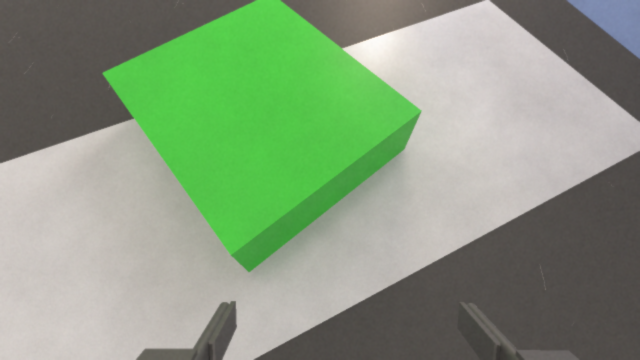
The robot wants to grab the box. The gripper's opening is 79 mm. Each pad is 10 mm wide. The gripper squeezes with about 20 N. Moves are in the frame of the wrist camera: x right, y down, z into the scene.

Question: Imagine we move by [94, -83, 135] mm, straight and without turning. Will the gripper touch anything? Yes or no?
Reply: Yes

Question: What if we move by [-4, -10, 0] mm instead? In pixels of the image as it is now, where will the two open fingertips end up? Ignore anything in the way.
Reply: [224, 286] and [445, 287]

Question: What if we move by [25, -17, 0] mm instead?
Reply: [307, 266] and [528, 267]

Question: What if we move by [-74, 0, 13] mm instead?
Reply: [61, 299] and [258, 300]

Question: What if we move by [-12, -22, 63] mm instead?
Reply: [246, 225] and [385, 225]

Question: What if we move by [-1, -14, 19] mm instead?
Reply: [246, 260] and [433, 261]

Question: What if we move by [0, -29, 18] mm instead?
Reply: [248, 226] and [437, 227]

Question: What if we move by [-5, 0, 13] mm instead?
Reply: [233, 299] and [430, 300]
